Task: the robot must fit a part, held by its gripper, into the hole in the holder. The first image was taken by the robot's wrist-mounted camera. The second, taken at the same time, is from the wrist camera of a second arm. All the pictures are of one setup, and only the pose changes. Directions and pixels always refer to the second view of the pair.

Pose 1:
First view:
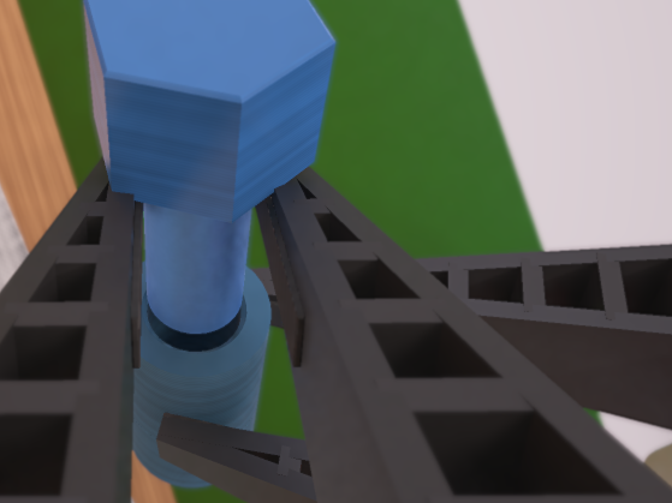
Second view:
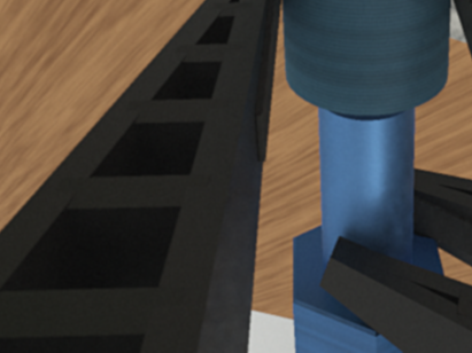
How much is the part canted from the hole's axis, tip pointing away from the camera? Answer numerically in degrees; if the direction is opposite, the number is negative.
0
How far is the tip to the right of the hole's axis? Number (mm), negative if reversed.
0.0
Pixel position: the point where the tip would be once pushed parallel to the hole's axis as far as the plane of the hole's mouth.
(366, 69)
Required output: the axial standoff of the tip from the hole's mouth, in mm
4.2

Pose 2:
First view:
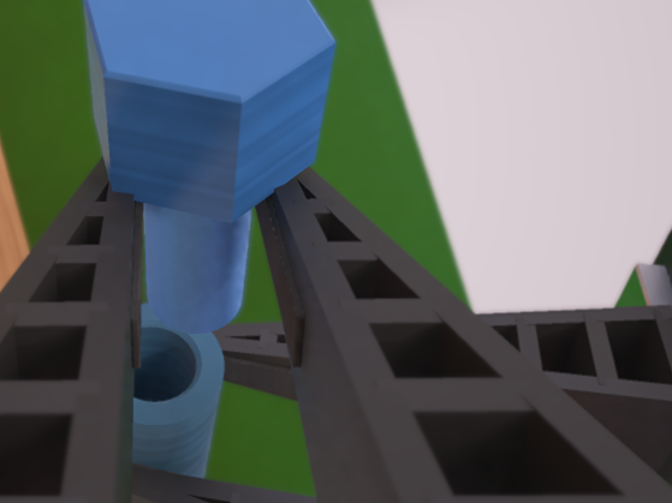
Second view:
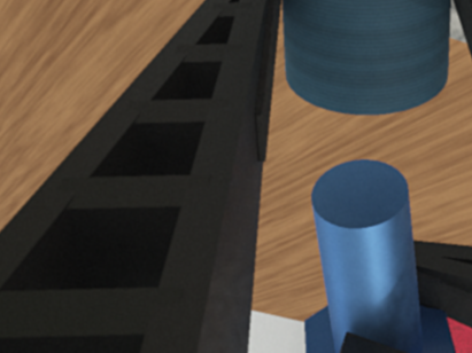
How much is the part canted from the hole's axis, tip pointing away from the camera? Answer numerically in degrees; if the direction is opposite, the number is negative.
-3
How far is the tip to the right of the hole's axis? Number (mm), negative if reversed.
-1.2
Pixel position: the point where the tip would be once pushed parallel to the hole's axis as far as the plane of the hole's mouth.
(358, 88)
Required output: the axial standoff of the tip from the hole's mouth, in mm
18.9

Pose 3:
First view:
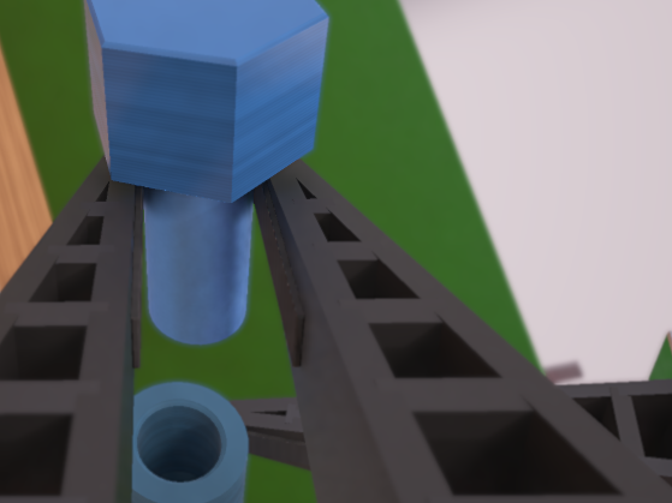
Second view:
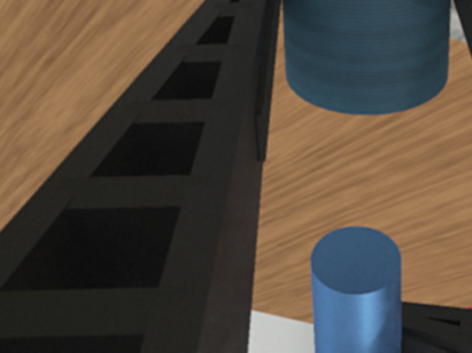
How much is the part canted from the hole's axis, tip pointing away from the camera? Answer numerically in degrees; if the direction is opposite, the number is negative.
-1
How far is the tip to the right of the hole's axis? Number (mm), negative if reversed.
-2.0
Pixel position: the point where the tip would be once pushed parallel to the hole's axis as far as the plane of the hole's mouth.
(353, 77)
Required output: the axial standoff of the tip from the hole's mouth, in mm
35.3
